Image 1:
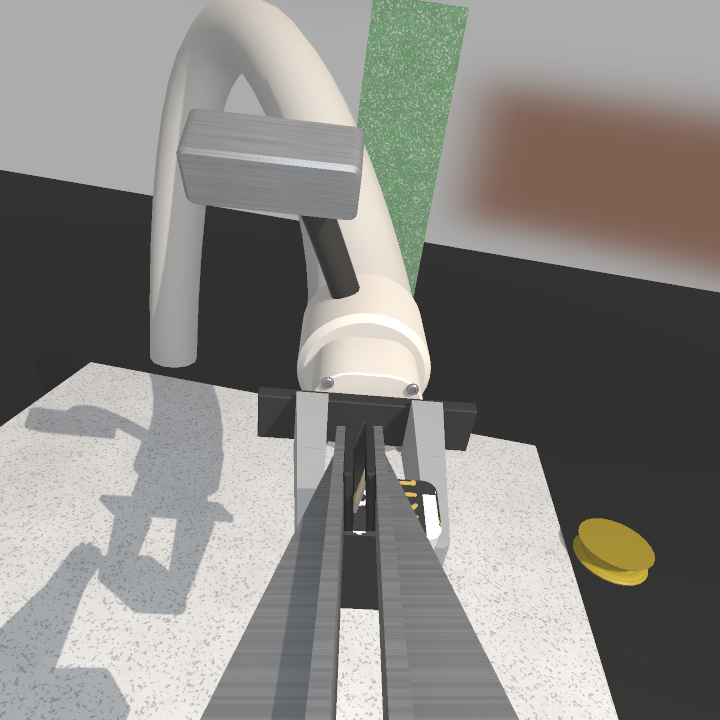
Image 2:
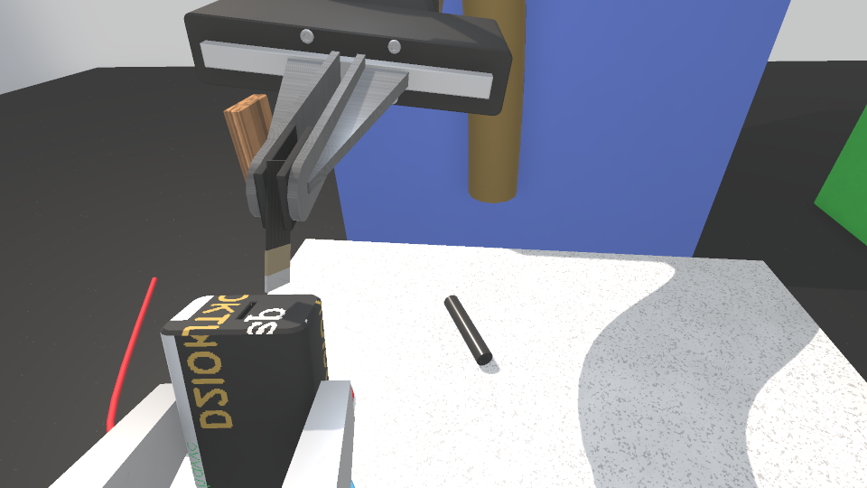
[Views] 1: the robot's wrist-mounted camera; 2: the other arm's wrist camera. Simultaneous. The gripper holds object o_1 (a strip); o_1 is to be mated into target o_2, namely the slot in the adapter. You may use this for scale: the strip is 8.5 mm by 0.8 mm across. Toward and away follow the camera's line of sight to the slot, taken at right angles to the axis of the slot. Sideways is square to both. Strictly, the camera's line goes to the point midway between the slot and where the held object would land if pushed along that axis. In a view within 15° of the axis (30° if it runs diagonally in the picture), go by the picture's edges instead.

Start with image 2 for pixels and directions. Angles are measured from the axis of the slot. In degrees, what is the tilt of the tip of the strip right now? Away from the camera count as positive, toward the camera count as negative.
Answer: -2°

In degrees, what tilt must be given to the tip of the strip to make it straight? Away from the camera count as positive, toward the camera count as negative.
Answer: +2°

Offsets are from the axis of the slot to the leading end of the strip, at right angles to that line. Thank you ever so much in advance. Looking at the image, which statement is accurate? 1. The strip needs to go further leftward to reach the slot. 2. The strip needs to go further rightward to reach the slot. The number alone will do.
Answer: 1

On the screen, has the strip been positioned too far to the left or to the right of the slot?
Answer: It has been positioned too far to the right.

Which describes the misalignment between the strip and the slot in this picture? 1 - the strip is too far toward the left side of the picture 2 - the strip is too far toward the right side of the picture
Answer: 2

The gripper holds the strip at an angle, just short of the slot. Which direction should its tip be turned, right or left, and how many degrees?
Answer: Right, 8 degrees

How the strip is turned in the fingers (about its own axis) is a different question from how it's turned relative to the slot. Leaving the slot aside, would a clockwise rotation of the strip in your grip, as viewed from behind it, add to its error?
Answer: Yes

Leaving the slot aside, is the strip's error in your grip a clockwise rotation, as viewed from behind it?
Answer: Yes

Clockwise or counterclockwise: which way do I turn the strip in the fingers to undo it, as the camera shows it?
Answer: counterclockwise

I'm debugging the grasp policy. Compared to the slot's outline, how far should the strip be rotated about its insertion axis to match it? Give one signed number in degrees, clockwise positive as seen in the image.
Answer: -18°
